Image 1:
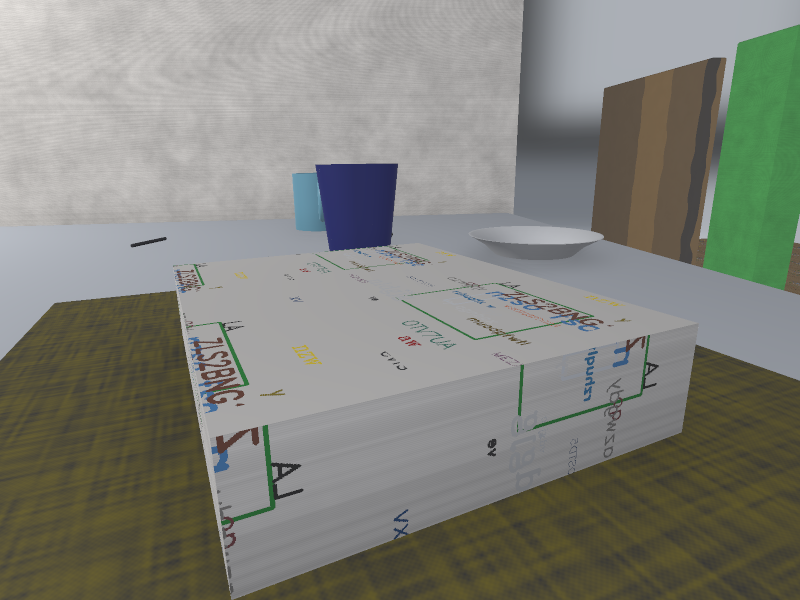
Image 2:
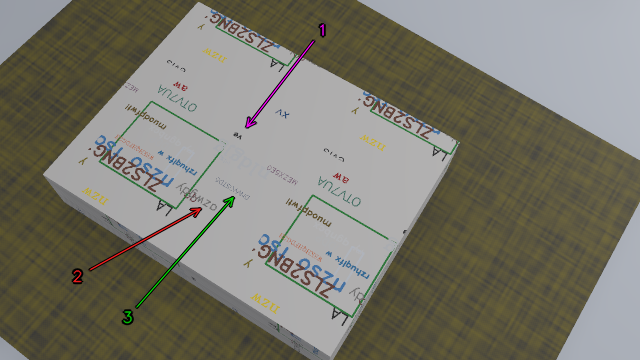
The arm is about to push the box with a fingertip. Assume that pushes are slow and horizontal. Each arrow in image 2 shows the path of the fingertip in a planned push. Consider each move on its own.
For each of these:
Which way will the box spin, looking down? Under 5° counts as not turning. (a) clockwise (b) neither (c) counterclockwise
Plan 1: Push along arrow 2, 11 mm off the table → b
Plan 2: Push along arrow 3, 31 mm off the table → b
